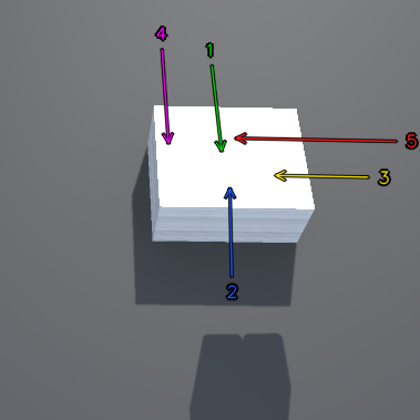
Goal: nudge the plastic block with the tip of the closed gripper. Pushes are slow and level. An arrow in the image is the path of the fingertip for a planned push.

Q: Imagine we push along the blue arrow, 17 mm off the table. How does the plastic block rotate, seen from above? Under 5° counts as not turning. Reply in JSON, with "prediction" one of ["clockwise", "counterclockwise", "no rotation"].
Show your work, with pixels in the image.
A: The push goes from (231, 276) to (229, 188).
In the image, it goes mostly up.
The center of mass is at (225, 174). Projected to the push's height, it's at (228, 164).
The push's line passes through the center of mass.
Pushing up, through the center of mass, slides it with almost no turn.
Answer: {"prediction": "no rotation"}
